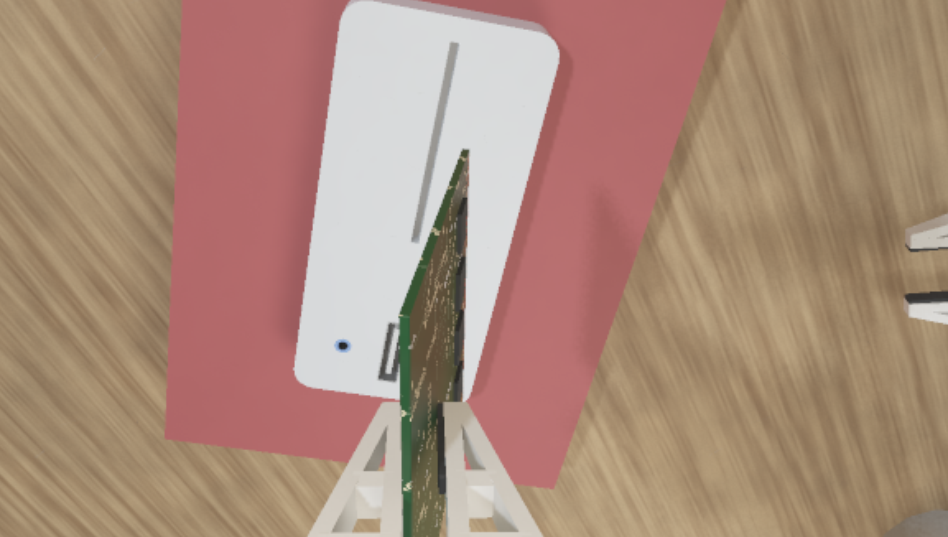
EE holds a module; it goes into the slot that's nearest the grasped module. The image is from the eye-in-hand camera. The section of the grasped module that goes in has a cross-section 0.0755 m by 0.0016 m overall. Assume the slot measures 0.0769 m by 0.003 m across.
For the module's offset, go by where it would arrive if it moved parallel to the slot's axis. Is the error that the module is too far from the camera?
Yes
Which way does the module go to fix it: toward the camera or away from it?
Toward the camera, 1.4 mm.
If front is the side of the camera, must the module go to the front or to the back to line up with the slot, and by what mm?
To the front, 1.4 mm.
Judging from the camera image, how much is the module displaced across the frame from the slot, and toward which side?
5.7 mm toward the right
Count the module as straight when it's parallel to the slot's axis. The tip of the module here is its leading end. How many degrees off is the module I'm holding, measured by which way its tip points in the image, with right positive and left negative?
11°
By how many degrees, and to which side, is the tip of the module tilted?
11° to the right
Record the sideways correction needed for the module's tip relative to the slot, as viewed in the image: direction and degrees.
Left, 11°
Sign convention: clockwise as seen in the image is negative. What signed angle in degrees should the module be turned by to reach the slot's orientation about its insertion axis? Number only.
-10
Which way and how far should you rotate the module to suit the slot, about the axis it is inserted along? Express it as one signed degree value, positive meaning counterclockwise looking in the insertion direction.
-10°
